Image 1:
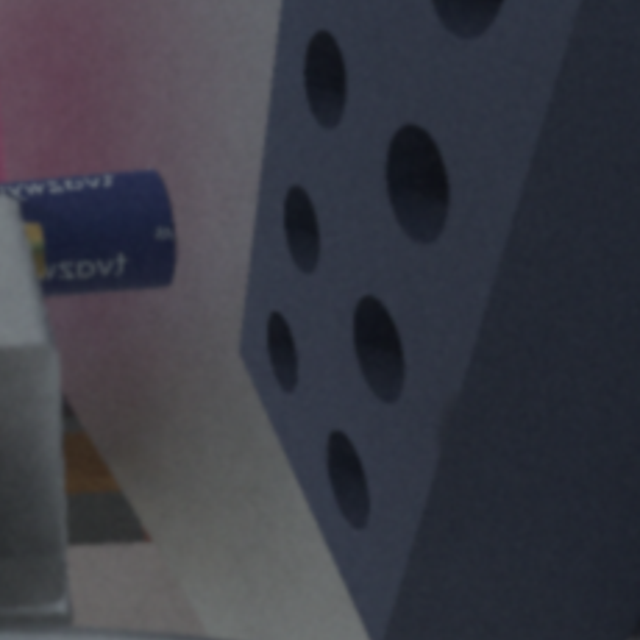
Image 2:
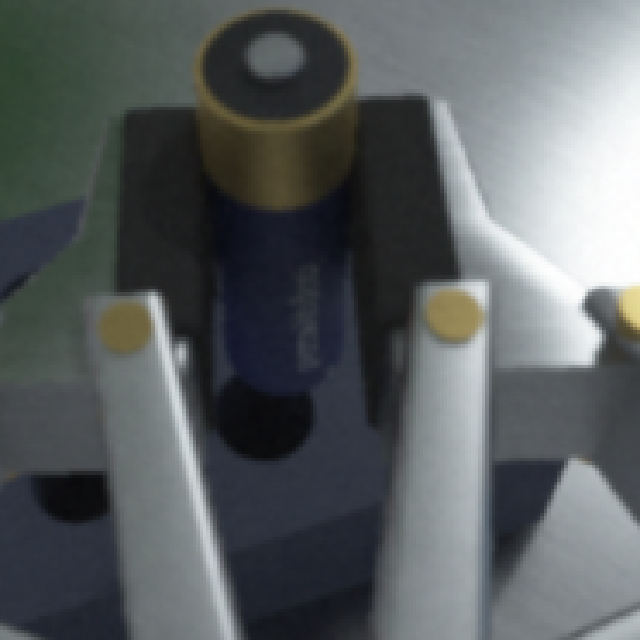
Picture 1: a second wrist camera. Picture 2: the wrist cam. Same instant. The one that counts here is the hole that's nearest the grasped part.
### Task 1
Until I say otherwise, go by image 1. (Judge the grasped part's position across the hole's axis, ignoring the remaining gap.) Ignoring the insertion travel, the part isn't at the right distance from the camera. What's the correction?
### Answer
Move it farther from the camera.
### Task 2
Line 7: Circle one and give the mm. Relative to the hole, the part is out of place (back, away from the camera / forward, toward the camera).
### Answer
Forward, toward the camera, 5.5 mm
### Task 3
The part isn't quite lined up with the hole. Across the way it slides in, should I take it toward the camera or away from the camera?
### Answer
away
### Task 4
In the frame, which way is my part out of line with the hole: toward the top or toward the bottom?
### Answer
bottom
